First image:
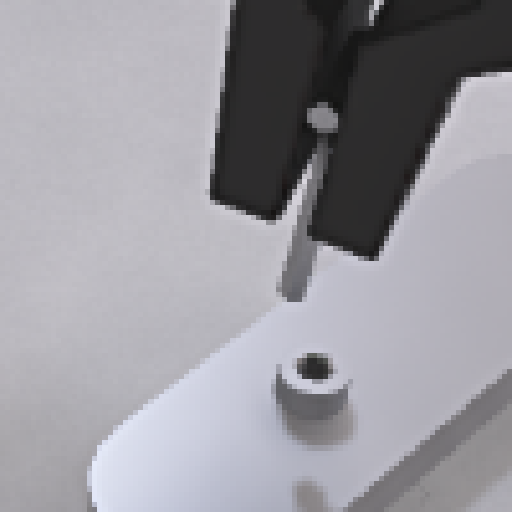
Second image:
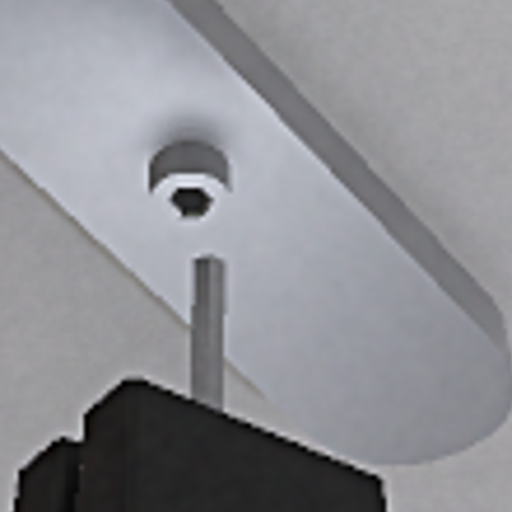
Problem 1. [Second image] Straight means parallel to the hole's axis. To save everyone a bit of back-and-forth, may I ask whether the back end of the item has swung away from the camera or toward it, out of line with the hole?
Away
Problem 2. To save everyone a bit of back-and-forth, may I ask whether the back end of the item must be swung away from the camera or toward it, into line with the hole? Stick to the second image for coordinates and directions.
Toward
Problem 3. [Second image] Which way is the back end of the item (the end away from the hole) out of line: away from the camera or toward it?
Away from the camera
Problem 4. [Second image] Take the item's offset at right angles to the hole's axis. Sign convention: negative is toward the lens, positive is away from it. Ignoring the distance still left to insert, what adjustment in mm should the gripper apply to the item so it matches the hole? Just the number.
3.1
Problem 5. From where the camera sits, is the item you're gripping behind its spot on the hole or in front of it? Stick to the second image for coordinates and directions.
In front
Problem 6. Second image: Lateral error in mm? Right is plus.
1.6 mm
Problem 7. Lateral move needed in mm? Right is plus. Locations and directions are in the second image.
-1.6 mm
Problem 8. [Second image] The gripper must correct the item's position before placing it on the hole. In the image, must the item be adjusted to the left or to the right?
To the left
